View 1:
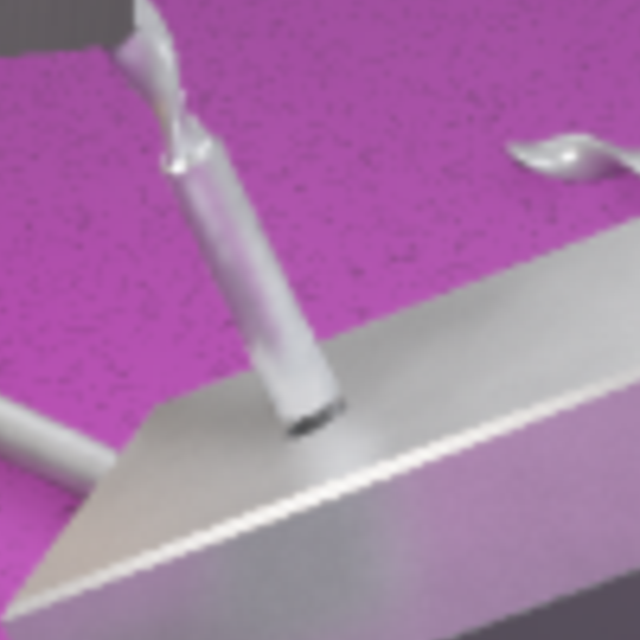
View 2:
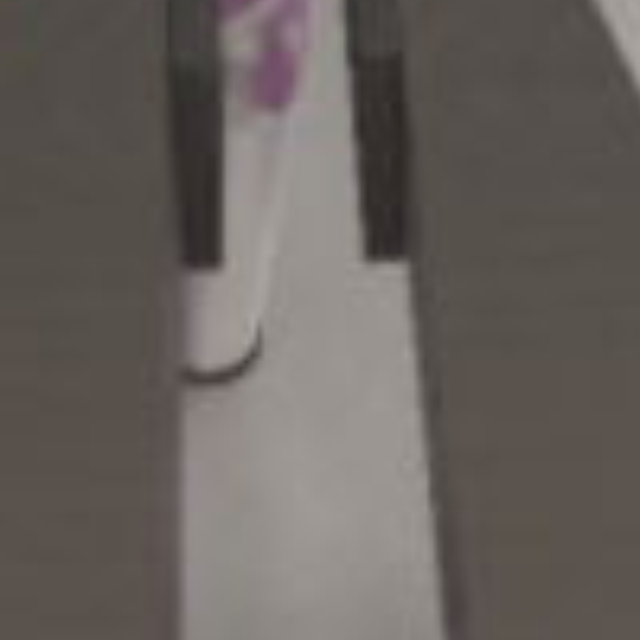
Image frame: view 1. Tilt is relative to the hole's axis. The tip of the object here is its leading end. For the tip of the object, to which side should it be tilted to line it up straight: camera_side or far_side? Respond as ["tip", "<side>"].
["tip", "camera_side"]
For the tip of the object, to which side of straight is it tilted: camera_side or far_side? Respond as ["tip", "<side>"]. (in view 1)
["tip", "far_side"]
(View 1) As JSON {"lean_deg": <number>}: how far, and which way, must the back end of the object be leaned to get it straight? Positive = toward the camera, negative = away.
{"lean_deg": -7}
